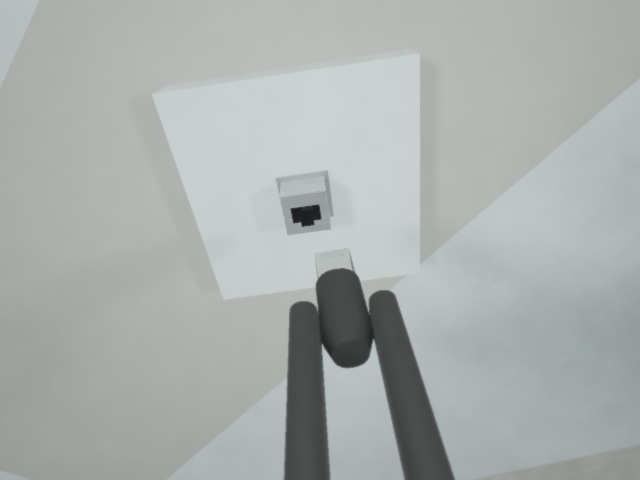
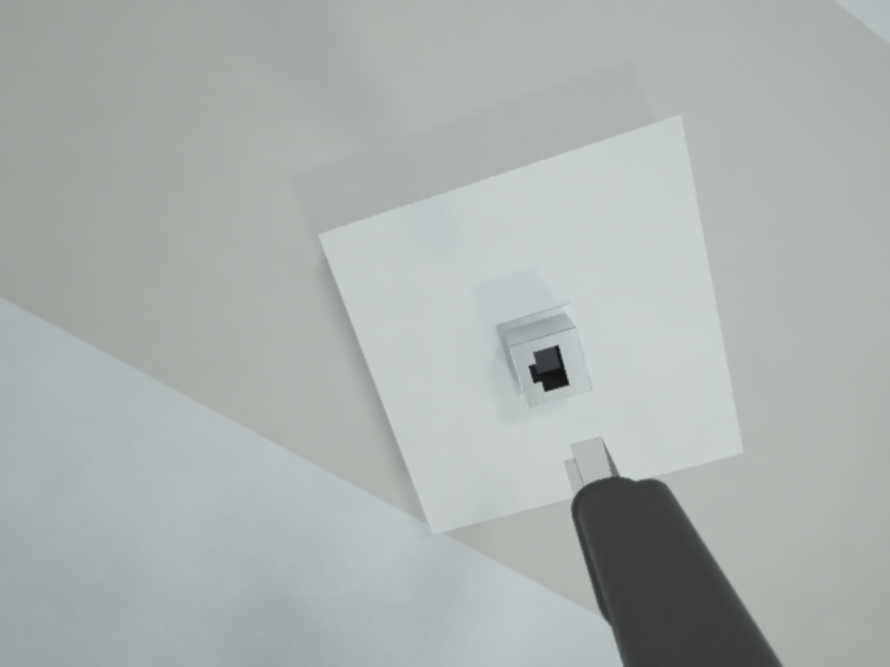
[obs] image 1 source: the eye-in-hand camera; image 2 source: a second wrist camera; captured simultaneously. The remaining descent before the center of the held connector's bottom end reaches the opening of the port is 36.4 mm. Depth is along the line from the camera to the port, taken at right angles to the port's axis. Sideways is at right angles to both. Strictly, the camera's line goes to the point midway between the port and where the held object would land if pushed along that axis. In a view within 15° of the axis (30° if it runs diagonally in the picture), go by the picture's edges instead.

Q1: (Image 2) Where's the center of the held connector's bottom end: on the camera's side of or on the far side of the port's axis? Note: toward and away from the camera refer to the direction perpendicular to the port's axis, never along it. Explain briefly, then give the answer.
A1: Image 2: tip at (591, 463), port at (551, 368)
Image 1: tip at (332, 258), port at (306, 214)
Let g be the gap along the axis, d the offset away from image 2's camera, and s the offset to the right in image 2
s ≈ -0.9 mm
In image 2 it looks 21.3 mm out along the axis: 0.36 g + 0.93 d + 0.01 s = 21.3
In image 1 it looks 15.0 mm out along the axis: 0.45 g - 0.25 d - 0.86 s = 15.0
Solving: g = 36.5 mm, d = 8.8 mm
=> far side
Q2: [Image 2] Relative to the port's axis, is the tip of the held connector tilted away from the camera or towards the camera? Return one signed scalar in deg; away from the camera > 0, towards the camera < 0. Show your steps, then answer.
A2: If it were straight, the held connector would be seen about 32° from end-on
It's seen about 34° from end-on
Its rear end leans 34 - 32 = 2° away from the camera, so its tip points towards the camera
=> -2
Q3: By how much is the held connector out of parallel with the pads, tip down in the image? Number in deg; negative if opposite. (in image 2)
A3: -2
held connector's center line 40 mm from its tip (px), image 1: (350, 348)
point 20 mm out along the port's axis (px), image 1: (306, 238)
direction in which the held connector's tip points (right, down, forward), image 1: [-0.09, -0.54, 0.84]
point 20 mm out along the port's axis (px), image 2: (565, 397)
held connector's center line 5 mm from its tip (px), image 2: (597, 476)
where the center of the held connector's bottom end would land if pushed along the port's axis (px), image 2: (560, 397)
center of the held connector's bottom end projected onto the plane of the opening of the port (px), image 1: (326, 210)
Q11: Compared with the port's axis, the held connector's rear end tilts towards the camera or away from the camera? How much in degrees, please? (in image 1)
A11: away, 1 degree
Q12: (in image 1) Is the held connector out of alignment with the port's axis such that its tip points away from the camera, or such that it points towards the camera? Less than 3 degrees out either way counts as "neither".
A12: neither
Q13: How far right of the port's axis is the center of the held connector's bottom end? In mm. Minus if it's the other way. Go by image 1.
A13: +8.6
